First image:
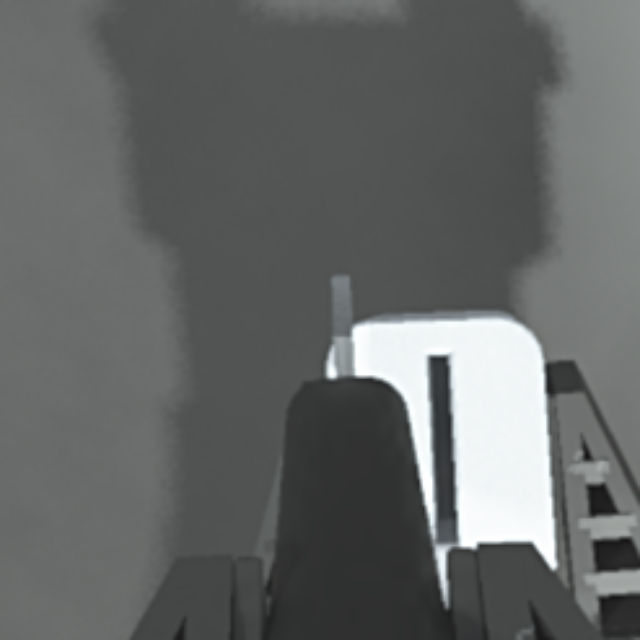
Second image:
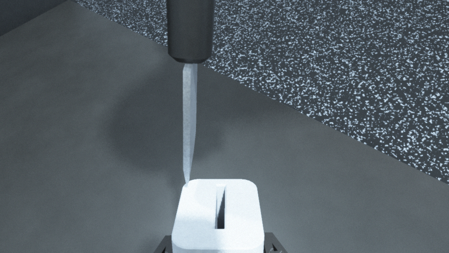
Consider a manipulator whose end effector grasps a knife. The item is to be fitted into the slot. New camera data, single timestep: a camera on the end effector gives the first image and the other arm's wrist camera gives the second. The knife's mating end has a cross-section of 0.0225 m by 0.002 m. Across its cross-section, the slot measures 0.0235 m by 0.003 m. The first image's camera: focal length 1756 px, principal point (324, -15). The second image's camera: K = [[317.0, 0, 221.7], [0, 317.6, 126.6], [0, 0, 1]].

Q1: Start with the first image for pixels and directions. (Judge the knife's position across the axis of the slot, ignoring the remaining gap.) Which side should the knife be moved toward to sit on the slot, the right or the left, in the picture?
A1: right
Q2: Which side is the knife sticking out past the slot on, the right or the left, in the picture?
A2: left
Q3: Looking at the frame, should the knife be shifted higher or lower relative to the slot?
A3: Lower
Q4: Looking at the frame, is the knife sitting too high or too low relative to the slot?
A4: Too high
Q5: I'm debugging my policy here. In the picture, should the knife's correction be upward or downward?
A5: Downward
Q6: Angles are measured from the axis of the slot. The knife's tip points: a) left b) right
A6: a
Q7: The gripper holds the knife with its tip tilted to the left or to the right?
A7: The tip is tilted to the left.
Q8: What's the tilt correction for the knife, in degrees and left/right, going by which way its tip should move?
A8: 4.6° right
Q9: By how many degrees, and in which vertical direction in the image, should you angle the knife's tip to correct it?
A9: 10.1° down
